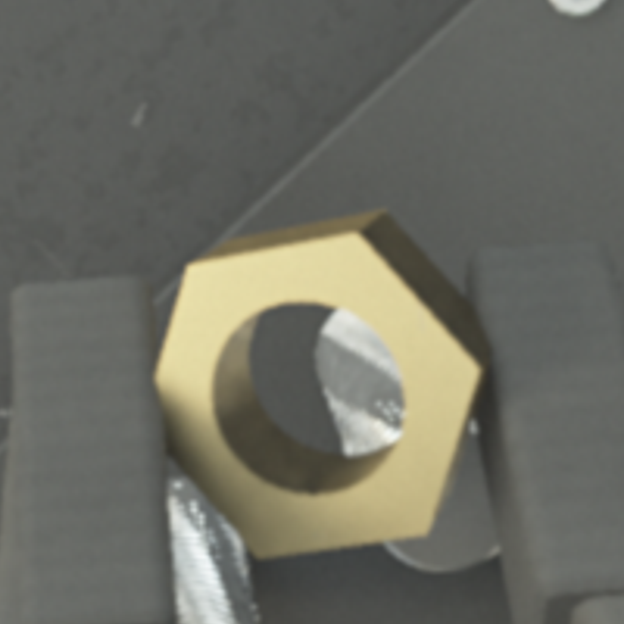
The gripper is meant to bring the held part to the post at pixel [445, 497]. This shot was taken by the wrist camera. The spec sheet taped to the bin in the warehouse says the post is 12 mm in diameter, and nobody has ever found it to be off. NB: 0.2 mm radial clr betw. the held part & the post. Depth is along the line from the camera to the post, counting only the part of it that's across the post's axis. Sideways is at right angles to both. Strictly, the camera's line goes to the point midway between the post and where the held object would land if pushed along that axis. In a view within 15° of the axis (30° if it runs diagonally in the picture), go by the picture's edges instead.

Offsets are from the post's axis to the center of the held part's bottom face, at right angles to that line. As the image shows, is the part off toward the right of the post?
No

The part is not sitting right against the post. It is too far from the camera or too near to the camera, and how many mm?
Too near to the camera, by 16 mm.

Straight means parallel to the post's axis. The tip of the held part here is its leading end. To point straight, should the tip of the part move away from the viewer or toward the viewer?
toward

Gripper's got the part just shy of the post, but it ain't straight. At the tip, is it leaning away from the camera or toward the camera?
Away

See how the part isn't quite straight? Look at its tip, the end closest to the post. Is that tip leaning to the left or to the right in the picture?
Right
